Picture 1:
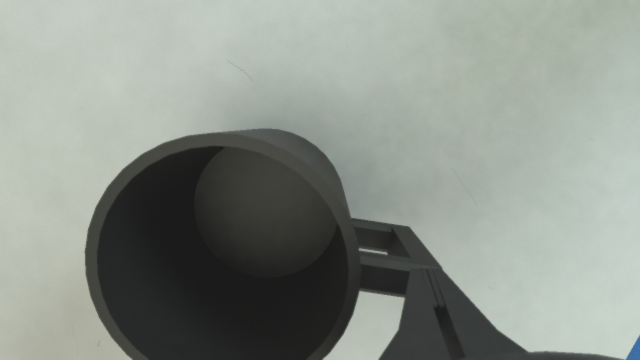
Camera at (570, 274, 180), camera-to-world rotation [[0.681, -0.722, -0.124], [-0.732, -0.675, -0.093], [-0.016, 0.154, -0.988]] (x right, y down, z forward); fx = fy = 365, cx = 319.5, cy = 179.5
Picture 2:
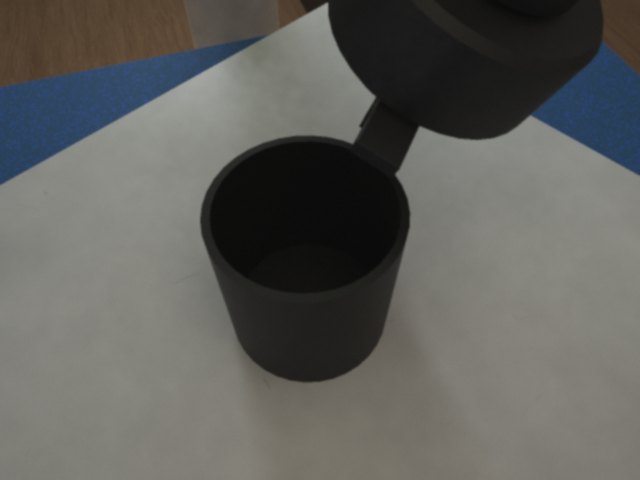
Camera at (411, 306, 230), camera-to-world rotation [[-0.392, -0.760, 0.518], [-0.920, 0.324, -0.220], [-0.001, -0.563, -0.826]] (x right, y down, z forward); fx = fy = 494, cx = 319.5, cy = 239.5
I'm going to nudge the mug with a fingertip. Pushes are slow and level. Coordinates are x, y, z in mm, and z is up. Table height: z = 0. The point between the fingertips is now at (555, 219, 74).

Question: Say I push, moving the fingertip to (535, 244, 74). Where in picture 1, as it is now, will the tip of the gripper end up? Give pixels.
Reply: (317, 274)

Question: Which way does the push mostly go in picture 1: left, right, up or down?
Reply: left

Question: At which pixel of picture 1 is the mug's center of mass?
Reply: (268, 228)

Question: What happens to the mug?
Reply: It slides along with almost no turn.

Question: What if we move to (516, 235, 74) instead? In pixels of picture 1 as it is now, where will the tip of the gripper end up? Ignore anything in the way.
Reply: (297, 334)

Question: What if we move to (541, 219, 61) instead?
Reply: (384, 294)

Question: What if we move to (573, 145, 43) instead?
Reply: (565, 336)
